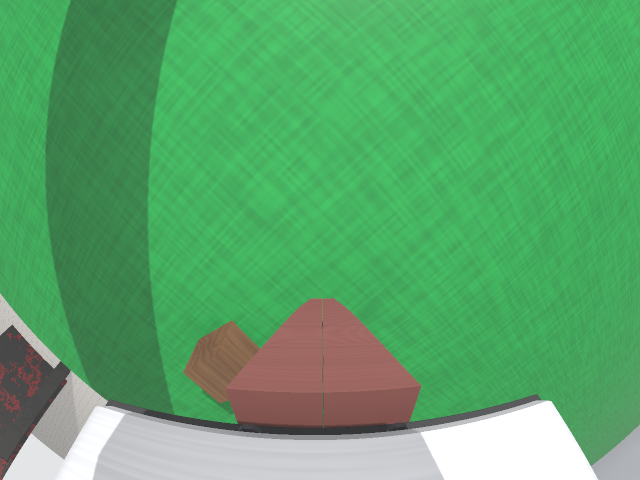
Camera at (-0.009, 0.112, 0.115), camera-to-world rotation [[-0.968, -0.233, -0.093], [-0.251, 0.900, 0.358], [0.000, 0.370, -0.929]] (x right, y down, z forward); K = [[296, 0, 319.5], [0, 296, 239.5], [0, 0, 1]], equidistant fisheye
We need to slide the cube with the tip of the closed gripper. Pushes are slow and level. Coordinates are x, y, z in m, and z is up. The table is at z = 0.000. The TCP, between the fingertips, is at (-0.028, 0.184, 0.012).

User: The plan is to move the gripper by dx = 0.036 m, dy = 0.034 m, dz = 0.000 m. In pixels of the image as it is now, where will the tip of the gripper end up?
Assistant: (232, 349)

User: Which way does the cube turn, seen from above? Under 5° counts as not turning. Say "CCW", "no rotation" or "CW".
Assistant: CCW
